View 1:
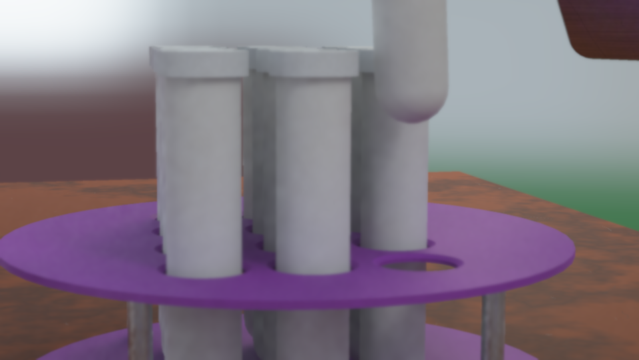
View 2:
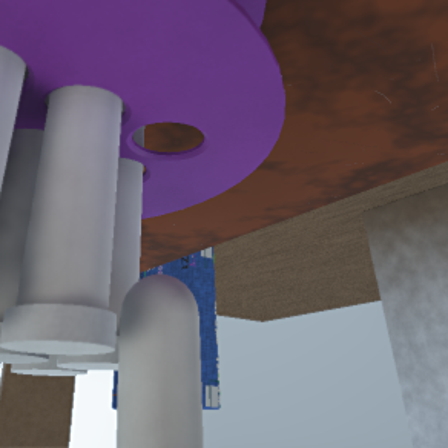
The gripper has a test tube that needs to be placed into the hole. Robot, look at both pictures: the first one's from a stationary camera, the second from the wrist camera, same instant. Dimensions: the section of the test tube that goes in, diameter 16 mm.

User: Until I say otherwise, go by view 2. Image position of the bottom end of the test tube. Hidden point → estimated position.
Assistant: (159, 275)
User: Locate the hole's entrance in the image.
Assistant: (168, 142)
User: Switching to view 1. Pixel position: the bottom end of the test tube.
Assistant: (413, 122)
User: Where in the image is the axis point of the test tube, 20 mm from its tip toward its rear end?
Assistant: (410, 30)
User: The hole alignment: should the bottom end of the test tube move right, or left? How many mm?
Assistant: right, 2 mm
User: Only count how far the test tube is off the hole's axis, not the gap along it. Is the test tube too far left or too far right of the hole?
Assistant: left
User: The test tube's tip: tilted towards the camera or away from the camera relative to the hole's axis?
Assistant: away
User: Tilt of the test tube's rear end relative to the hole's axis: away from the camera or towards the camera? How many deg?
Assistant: towards, 5°
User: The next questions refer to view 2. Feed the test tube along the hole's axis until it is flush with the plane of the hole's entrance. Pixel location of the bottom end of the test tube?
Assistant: (161, 143)
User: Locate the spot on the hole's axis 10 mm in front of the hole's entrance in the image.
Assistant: (168, 181)
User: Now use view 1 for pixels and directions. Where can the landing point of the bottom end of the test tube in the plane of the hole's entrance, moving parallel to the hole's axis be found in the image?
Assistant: (411, 261)
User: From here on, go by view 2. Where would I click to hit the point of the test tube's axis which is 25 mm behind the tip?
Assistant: (159, 417)
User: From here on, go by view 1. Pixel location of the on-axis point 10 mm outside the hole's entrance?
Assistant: (418, 217)
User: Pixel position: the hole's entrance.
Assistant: (418, 261)
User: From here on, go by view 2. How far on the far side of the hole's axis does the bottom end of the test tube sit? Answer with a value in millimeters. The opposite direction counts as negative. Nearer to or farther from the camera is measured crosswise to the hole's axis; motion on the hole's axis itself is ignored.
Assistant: 0
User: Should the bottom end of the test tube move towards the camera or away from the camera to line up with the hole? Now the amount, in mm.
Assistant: 0 mm
